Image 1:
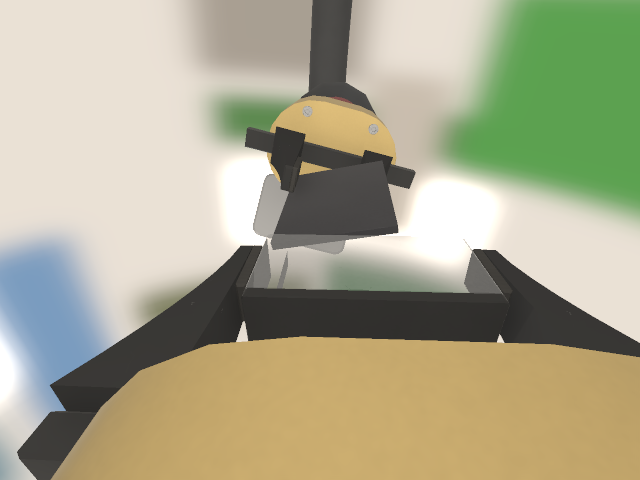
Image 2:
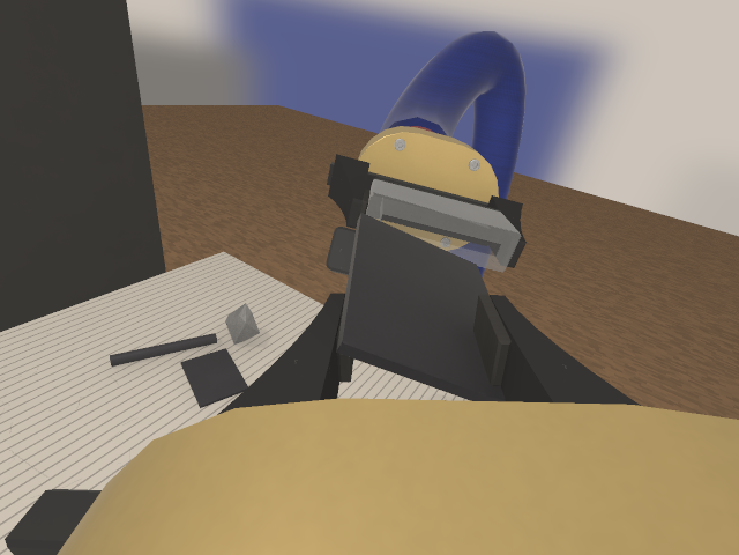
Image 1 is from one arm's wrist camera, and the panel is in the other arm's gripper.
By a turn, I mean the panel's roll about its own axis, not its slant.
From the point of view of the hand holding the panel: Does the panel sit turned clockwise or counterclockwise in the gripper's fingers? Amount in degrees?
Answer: Clockwise, 25.5 deg
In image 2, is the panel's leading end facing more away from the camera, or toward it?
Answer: Away
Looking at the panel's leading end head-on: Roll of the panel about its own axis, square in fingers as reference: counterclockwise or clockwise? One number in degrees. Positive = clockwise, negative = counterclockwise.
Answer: -25.5
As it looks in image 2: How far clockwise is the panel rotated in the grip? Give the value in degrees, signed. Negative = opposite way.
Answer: +25.5
